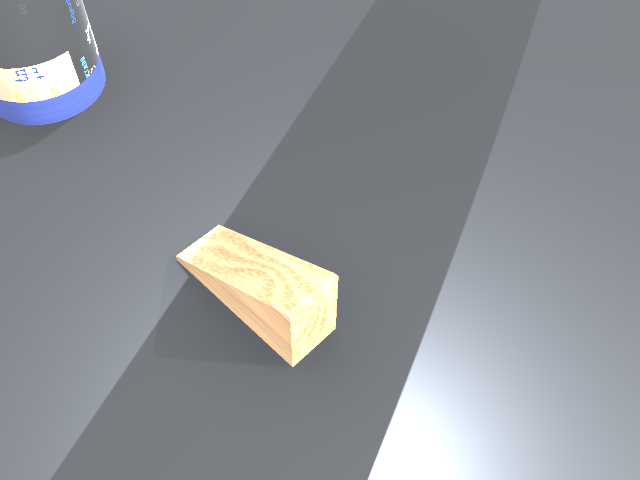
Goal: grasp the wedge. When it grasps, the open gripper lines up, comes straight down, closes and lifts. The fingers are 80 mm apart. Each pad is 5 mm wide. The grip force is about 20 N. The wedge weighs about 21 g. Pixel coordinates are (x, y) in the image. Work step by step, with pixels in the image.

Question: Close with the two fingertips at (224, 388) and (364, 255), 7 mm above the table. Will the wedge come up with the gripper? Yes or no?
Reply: Way in: clear.
The fingers overlap it by 28 mm from their tips.
Width at the pads: 22 mm
Once gripped, the pads press on it head-on.
Weight: about 21 g
Center of mass: (268, 291), 14 mm horizontally from the middle of where it's gripped
The pads can hold that.
Answer: Yes
